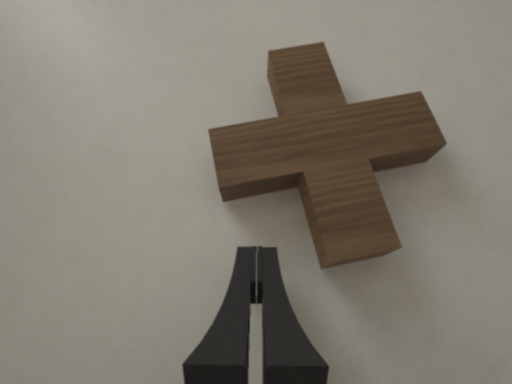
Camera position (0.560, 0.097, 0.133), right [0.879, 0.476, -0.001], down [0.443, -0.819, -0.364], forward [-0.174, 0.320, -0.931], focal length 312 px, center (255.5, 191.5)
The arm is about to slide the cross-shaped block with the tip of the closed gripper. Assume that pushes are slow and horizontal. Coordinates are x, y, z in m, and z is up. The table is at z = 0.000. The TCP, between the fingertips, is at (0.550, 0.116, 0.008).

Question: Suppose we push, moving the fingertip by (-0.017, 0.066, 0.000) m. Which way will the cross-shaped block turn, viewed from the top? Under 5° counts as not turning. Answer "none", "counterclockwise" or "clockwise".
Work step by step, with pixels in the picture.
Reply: The push goes from (256, 256) to (292, 115).
In the picture, it goes mostly up.
The center of mass is at (322, 146).
The push's line passes left of the center of mass.
Pushing up, left of the center of mass, turns it clockwise.
Answer: clockwise
